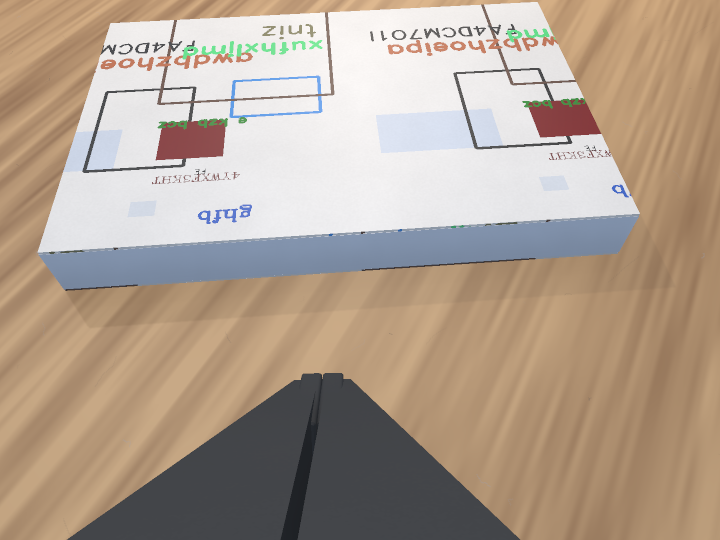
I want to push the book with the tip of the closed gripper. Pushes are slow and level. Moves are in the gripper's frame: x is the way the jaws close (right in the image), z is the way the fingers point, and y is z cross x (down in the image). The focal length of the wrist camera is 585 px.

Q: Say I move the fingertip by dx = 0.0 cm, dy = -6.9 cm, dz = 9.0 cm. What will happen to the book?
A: It slides along with almost no turn.
